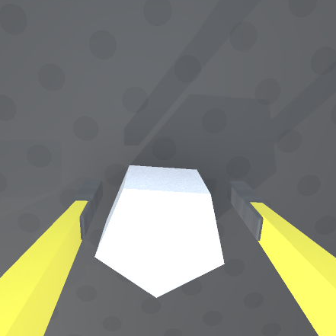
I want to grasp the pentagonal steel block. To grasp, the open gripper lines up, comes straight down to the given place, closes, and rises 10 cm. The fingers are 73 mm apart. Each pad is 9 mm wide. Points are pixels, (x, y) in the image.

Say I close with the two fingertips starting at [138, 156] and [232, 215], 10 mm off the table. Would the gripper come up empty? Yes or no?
Yes
